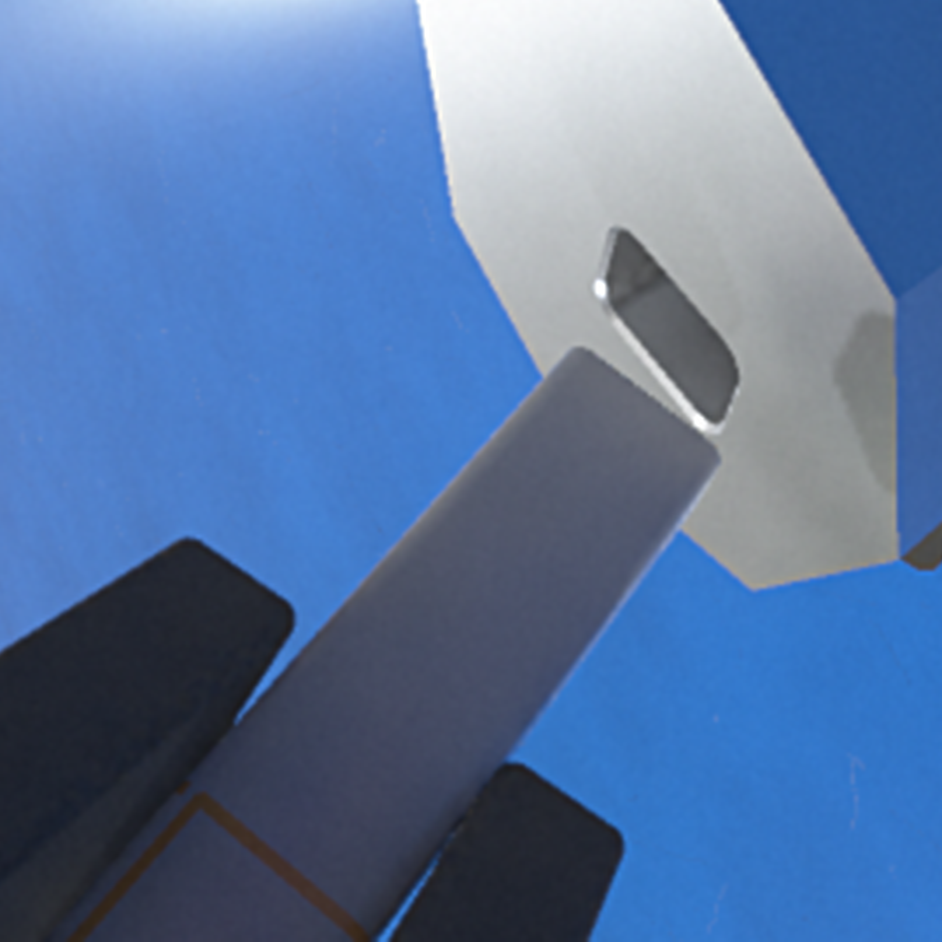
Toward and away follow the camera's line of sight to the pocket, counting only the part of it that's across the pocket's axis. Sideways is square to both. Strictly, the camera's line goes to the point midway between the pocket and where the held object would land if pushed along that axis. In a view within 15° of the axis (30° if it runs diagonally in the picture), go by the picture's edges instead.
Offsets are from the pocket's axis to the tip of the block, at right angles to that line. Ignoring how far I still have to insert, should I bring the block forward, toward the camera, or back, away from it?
I should bring it back.

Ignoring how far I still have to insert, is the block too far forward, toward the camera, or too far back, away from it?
It's too far forward.

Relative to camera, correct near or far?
Far

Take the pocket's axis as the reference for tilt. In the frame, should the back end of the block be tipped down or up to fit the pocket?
up

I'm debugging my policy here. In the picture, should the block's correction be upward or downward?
Upward

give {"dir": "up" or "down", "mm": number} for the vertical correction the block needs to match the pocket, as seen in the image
{"dir": "up", "mm": 6.7}

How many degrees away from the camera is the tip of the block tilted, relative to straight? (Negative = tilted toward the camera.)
6°

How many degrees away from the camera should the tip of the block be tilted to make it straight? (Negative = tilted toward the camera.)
-6°

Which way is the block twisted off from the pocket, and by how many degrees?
Clockwise, 4°

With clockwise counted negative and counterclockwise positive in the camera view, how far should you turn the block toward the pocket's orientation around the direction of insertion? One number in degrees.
+4°

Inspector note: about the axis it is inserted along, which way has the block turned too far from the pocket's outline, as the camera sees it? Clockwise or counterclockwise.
clockwise
